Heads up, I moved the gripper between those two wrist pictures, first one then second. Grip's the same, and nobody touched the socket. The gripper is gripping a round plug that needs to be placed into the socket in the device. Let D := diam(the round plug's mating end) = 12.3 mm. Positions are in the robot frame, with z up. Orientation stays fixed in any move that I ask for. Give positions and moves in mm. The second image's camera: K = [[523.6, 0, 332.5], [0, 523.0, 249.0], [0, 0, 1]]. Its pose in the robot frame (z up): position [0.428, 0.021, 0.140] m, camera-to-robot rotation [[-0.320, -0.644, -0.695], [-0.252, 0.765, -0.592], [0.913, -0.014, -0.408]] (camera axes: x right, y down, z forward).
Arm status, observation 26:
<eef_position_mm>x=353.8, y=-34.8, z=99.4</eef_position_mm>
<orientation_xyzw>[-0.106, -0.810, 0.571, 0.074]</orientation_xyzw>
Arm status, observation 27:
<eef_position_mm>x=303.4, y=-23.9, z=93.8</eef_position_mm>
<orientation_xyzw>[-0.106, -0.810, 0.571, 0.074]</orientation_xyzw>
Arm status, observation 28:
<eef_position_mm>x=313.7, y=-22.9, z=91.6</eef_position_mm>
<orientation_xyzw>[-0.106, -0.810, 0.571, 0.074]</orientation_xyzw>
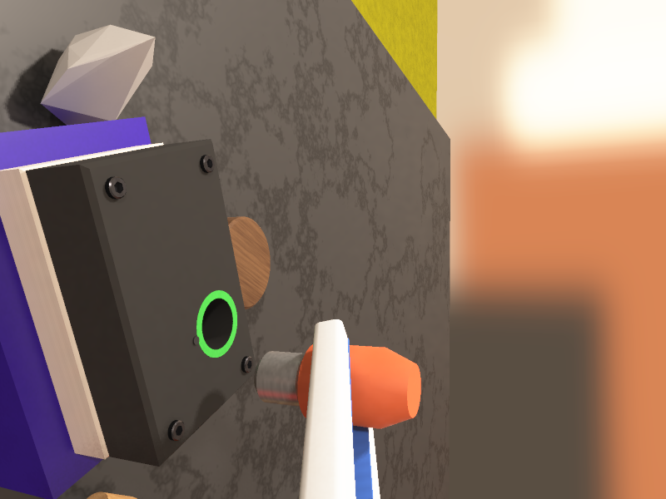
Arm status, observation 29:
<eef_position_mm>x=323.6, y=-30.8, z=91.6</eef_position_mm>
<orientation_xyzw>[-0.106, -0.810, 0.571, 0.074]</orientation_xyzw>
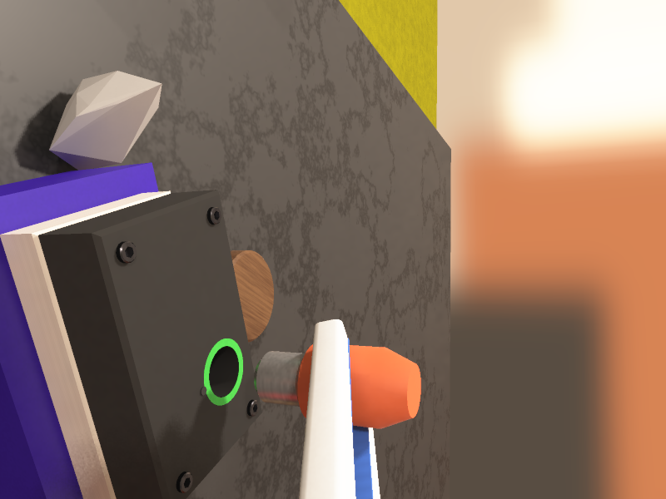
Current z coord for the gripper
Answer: 91.6
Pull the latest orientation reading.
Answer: [-0.106, -0.810, 0.571, 0.074]
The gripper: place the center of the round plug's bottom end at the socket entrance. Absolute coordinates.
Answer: x=323.7, y=-31.0, z=80.1
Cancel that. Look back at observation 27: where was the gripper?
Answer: x=303.4, y=-23.9, z=93.8
